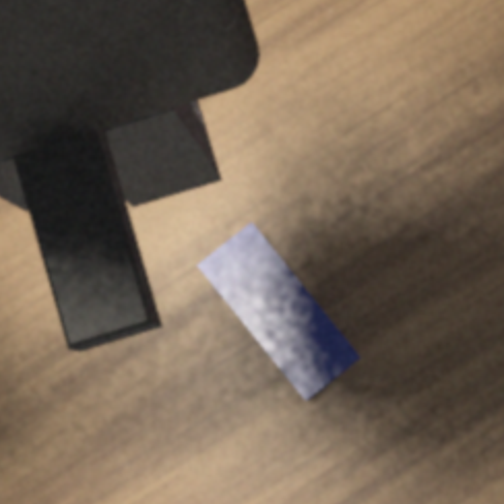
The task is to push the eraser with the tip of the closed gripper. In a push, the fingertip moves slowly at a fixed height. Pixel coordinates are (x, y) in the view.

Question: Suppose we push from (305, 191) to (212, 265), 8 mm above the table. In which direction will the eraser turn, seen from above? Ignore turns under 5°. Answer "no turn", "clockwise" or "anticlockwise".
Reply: anticlockwise
